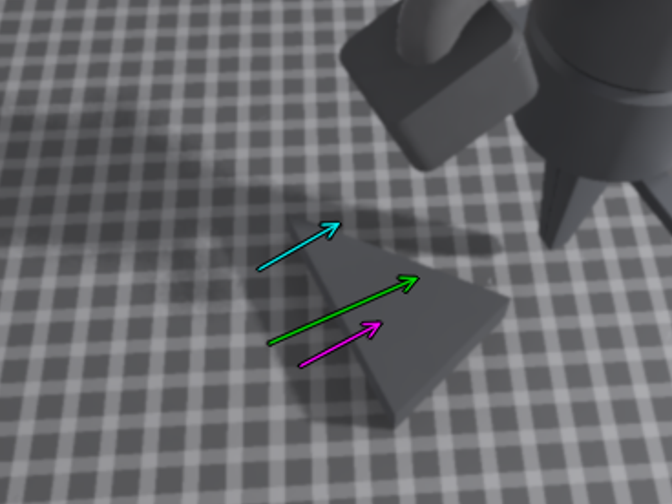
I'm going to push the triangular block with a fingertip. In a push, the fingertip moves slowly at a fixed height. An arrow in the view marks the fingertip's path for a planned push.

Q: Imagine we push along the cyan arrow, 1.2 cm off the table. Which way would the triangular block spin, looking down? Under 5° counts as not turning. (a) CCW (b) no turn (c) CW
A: c
